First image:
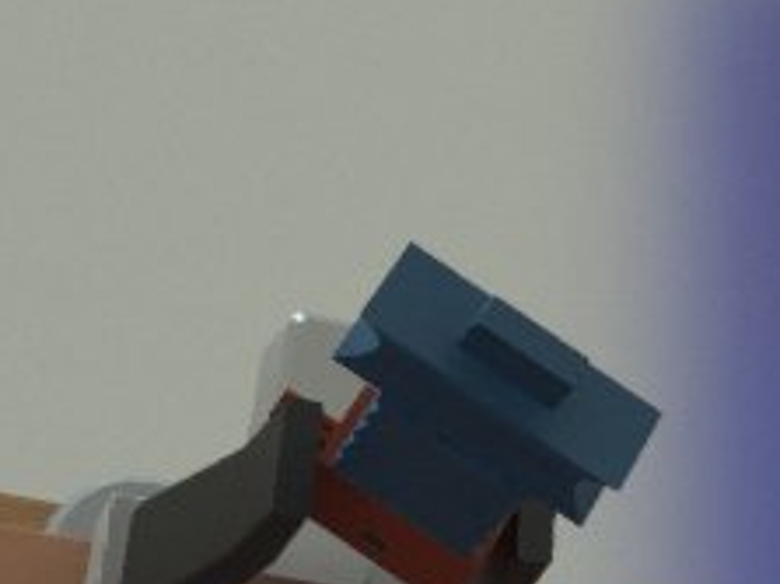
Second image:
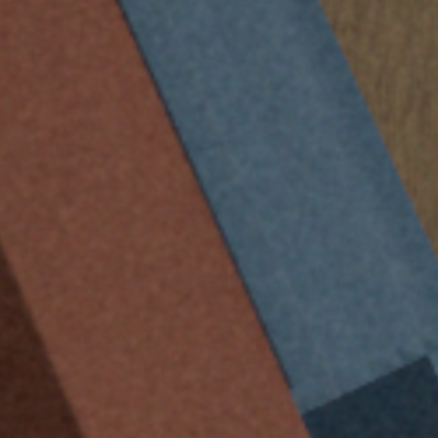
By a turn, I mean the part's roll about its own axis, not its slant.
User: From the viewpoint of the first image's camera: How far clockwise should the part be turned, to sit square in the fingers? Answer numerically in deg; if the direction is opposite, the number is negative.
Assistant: -25
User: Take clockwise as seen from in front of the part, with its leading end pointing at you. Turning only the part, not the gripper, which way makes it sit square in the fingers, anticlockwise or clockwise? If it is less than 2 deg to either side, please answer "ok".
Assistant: anticlockwise
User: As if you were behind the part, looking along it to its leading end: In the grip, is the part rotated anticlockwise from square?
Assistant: yes
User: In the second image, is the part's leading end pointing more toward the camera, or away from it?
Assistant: away
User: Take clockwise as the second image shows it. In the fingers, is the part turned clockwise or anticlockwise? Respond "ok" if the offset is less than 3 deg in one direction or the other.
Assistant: anticlockwise
